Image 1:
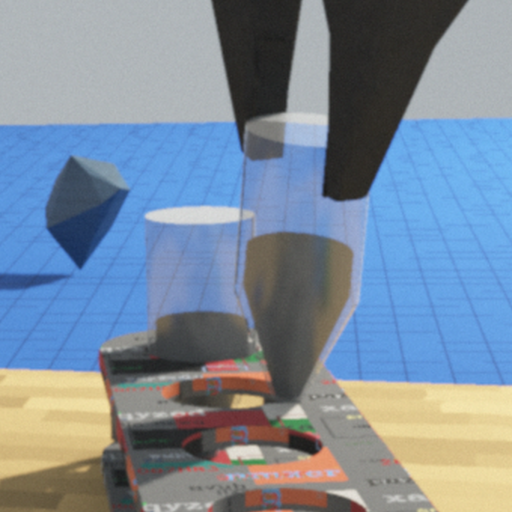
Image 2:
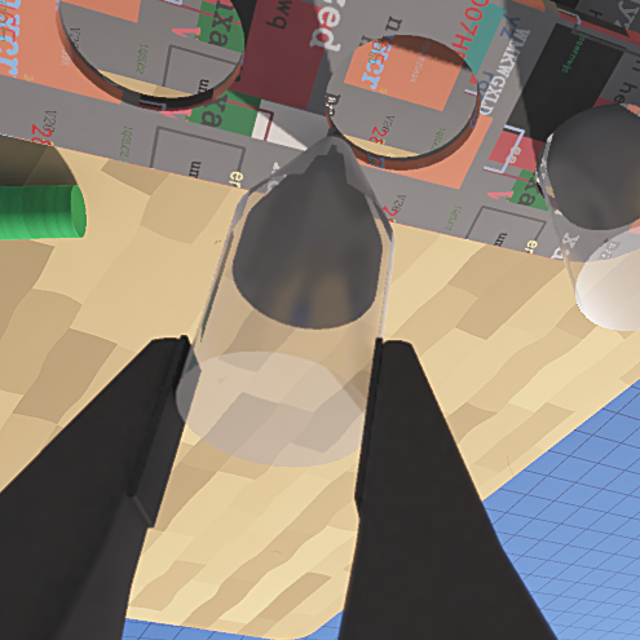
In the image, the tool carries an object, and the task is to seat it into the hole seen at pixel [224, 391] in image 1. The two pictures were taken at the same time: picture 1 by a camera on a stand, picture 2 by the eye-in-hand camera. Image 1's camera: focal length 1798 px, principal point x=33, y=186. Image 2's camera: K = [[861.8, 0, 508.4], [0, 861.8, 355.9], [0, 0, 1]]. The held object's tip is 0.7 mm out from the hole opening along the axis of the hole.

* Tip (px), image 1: x=287, y=397
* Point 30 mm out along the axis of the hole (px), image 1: x=222, y=241
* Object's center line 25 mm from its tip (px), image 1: x=297, y=275
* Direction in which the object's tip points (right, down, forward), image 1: [-0.04, 0.96, 0.29]
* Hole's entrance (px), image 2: x=404, y=107
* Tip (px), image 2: x=333, y=151
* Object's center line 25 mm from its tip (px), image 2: x=310, y=256
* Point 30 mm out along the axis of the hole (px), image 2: x=424, y=231
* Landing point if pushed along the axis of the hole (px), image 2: x=333, y=149
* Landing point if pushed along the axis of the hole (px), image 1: x=287, y=400
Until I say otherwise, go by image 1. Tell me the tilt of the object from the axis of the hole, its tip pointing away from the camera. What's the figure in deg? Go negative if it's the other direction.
9
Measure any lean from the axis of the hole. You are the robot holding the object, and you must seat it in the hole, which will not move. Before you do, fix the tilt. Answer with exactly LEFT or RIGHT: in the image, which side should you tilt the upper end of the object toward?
LEFT
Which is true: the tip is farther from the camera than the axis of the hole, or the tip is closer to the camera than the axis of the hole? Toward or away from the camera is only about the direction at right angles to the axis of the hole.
Closer
